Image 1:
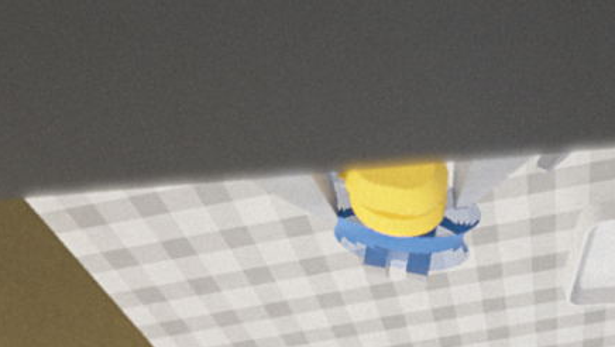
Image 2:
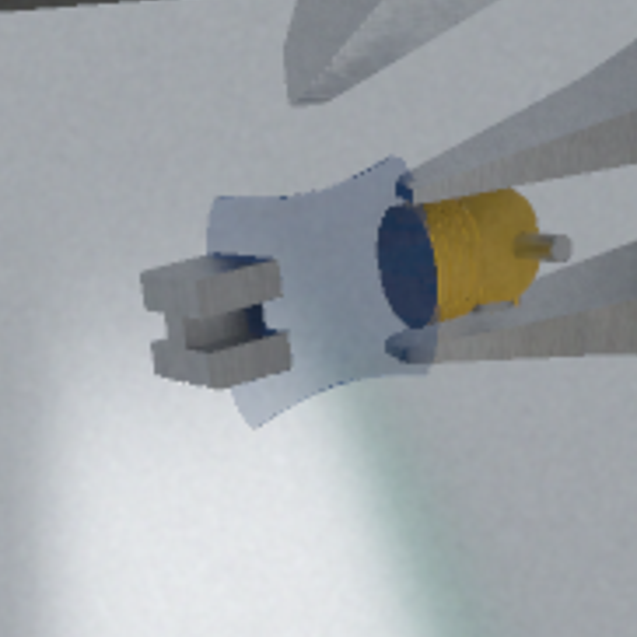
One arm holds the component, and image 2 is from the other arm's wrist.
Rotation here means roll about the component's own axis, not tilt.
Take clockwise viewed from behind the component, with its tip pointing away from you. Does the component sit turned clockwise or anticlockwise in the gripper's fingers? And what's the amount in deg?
16° clockwise

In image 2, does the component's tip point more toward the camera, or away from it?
Toward

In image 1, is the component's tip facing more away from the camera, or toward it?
Away
